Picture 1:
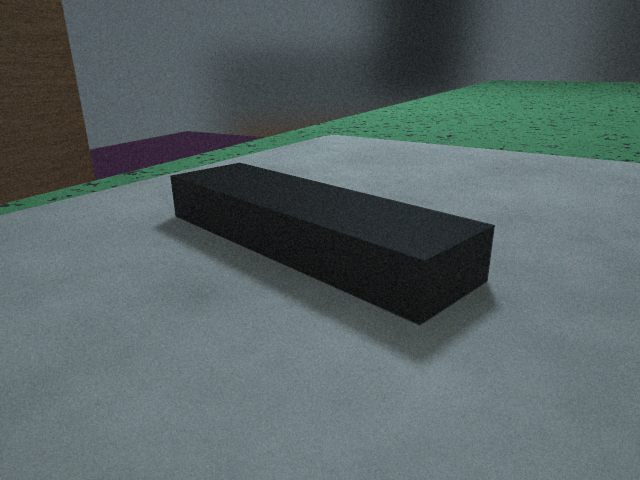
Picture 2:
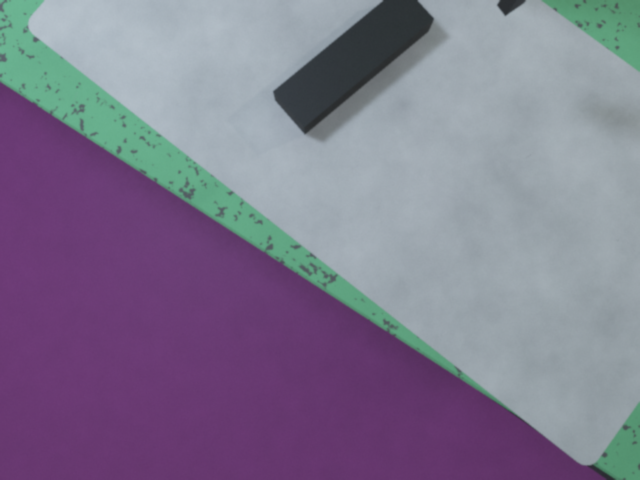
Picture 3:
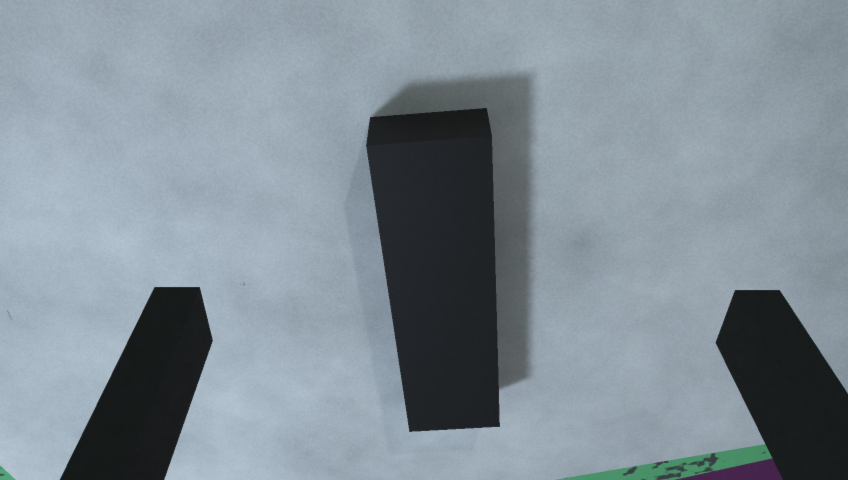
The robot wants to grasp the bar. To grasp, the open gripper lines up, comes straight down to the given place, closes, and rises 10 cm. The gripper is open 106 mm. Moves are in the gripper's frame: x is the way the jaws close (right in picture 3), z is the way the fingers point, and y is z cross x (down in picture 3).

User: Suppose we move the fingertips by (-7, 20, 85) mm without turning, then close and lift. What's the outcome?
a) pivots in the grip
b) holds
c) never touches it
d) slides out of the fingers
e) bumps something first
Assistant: b

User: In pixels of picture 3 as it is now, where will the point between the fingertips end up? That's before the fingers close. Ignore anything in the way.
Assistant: (429, 179)

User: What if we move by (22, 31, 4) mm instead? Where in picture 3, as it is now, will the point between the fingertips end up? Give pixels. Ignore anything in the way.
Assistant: (549, 398)

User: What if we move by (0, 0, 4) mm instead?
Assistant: (465, 297)

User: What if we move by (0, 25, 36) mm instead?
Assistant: (454, 290)

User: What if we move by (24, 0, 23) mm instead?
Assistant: (565, 245)
